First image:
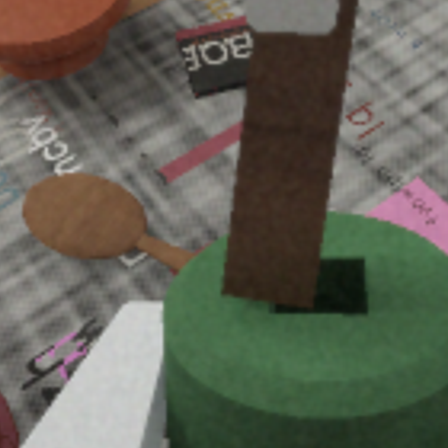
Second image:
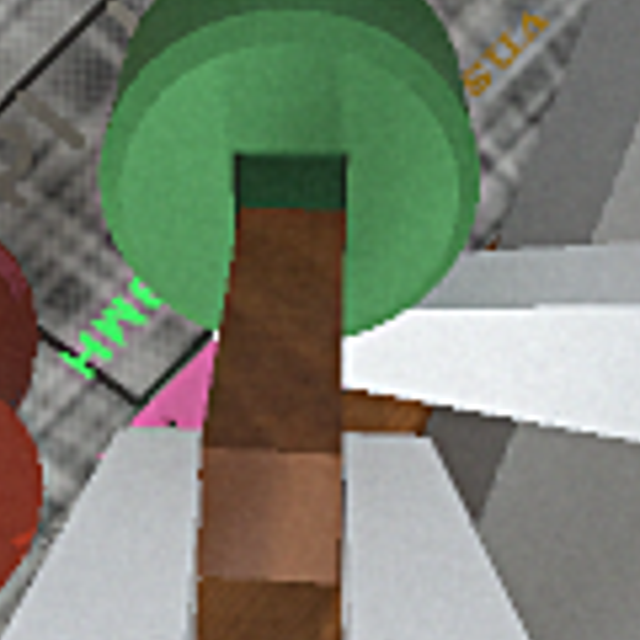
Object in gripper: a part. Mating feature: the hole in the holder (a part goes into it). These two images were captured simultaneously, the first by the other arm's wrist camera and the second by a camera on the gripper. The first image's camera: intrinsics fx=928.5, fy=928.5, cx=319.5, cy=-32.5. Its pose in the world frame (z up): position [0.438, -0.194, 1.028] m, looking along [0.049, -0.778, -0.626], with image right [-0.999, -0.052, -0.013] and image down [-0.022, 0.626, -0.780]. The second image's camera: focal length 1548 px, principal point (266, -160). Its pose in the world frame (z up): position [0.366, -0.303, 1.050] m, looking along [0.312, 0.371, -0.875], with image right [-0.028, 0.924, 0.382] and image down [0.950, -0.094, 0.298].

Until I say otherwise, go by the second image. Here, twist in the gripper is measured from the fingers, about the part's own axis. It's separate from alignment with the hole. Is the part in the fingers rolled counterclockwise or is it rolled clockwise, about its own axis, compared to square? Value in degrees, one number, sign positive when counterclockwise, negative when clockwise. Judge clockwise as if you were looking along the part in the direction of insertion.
0
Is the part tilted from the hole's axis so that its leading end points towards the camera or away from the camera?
Away
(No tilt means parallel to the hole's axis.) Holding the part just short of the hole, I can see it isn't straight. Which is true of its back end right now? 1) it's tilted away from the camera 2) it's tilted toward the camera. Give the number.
2
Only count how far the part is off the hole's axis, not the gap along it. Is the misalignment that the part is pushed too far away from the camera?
Yes
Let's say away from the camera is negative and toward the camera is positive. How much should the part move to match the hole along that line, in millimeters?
+5 mm
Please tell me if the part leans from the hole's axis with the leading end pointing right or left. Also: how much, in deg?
Right, 2°
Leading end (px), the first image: (270, 276)
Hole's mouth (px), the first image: (319, 284)
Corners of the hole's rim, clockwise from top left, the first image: (274, 256), (365, 258), (368, 314), (268, 313)
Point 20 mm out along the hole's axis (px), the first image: (320, 115)
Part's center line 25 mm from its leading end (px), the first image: (300, 61)
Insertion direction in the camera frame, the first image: [-0.01, 0.97, 0.26]
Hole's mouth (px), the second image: (290, 202)
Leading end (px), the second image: (291, 258)
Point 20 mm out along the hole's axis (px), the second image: (289, 337)
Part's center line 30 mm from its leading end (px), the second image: (275, 445)
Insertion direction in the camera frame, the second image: [0.02, -0.31, 0.95]
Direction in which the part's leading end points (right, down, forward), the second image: [0.05, -0.19, 0.98]
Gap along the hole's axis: 1 mm
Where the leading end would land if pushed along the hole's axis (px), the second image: (291, 252)
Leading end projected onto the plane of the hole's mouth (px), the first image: (271, 283)
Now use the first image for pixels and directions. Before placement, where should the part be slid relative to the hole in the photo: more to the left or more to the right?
It should be slid more to the right.
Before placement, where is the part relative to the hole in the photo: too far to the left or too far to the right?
It's too far to the left.
